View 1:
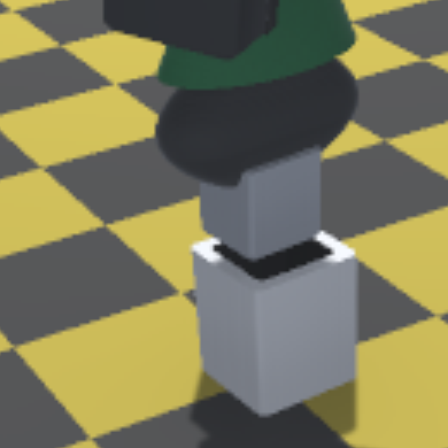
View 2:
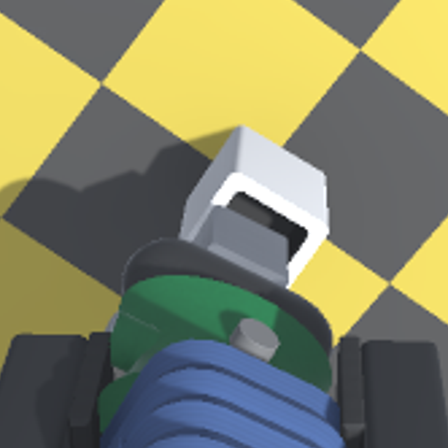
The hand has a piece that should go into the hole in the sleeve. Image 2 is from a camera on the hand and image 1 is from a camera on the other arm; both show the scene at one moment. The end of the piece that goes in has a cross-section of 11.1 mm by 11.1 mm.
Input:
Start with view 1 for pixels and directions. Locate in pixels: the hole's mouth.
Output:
(272,250)

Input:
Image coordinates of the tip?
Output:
(260,232)

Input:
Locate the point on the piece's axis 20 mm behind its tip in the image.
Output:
(258,79)

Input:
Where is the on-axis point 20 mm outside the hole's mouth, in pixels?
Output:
(265,101)

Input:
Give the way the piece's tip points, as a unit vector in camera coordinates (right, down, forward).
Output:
[0.04, 0.80, 0.60]

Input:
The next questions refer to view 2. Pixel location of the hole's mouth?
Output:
(251,243)

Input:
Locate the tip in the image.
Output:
(232,251)

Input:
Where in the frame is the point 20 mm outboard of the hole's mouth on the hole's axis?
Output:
(246,315)

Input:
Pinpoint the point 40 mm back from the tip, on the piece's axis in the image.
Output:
(220,436)

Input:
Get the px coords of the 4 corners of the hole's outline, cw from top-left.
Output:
(238,190), (309,232), (264,295), (194,254)

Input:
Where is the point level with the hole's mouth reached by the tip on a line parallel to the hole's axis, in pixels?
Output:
(234,240)

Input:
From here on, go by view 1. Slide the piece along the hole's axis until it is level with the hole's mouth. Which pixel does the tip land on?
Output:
(261,258)

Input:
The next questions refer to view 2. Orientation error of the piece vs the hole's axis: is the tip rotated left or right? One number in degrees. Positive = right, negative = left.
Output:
-1

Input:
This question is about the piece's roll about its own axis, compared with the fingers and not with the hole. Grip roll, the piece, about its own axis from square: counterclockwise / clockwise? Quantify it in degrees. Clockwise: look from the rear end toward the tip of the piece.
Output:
Clockwise, 29 deg

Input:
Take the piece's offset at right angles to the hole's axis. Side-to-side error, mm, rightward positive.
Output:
-2 mm

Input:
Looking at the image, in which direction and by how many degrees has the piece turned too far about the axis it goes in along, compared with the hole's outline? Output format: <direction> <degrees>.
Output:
counterclockwise 3

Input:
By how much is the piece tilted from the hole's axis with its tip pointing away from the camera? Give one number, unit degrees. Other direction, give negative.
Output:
-2

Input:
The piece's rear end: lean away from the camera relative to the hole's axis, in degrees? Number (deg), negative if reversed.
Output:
2
